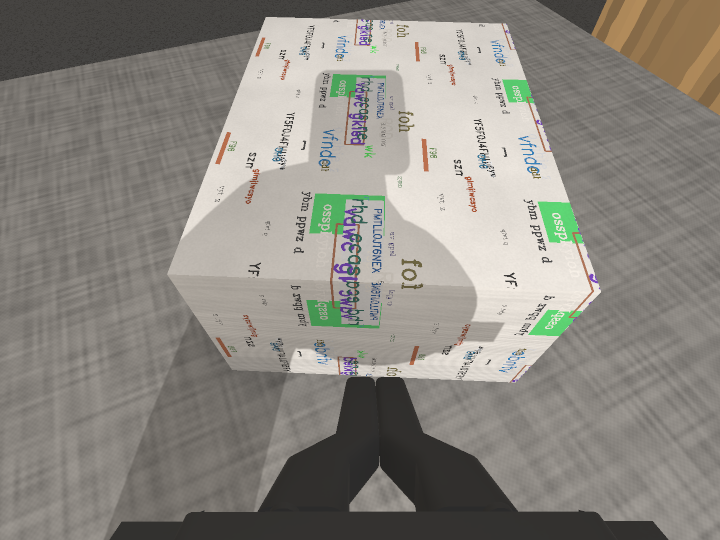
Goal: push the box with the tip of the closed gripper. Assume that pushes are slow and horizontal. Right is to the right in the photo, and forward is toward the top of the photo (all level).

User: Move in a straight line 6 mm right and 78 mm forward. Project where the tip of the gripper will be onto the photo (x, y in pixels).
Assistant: (386, 207)

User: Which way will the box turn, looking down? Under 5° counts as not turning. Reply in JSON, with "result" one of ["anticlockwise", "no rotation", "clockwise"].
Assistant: {"result": "no rotation"}

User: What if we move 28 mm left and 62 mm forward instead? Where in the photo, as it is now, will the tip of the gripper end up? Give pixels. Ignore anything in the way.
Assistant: (299, 236)

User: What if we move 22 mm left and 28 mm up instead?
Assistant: (288, 357)

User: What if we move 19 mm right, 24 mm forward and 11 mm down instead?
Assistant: (424, 337)

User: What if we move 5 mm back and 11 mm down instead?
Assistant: (374, 422)

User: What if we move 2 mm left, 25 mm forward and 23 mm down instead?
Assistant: (366, 349)

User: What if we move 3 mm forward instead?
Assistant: (374, 385)

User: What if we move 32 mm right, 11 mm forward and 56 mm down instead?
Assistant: (443, 410)

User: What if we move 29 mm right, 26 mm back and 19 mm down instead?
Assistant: (470, 499)
